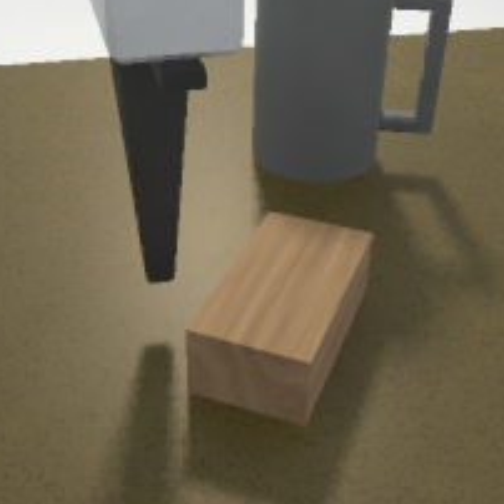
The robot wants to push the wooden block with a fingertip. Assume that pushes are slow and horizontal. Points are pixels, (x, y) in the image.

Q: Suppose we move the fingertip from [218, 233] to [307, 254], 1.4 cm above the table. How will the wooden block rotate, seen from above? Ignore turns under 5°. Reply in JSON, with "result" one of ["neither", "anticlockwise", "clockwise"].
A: {"result": "clockwise"}
